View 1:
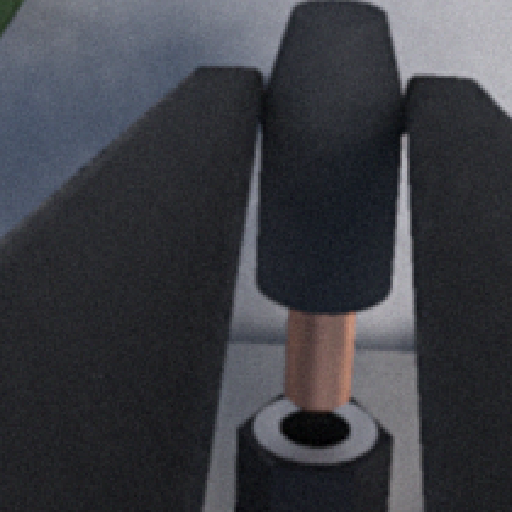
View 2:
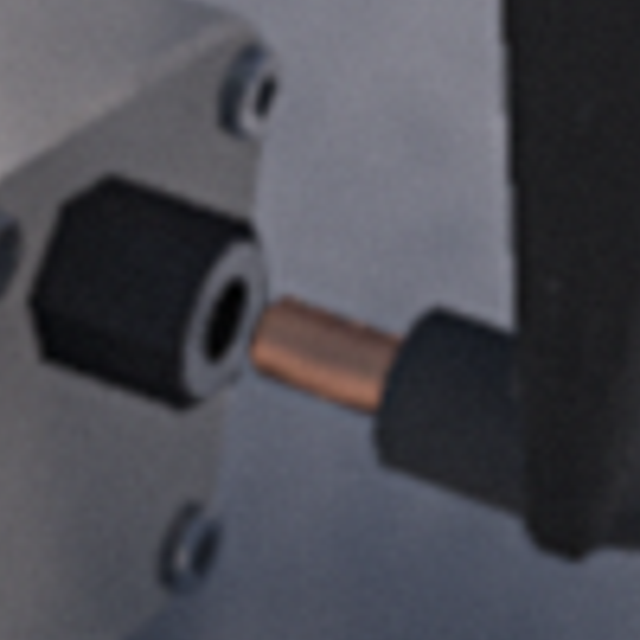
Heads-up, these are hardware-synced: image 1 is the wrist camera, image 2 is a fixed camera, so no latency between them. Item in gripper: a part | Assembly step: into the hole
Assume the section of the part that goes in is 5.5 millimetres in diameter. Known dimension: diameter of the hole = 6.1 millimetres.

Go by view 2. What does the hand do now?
It's lined up and straight, so push it straight in.
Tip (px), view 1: (316, 400)
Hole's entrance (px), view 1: (315, 428)
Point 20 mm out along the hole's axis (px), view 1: (325, 211)
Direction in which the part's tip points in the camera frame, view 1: [-0.02, 0.91, 0.41]
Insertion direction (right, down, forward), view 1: [-0.02, 0.91, 0.42]
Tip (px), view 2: (263, 332)
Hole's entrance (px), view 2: (224, 319)
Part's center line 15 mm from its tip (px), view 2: (470, 408)
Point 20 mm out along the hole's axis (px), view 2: (503, 419)
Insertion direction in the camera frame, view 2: [-0.84, -0.27, 0.47]
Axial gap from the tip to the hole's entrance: 3 mm
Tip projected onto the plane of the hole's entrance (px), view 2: (225, 318)
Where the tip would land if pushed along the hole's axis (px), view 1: (315, 429)
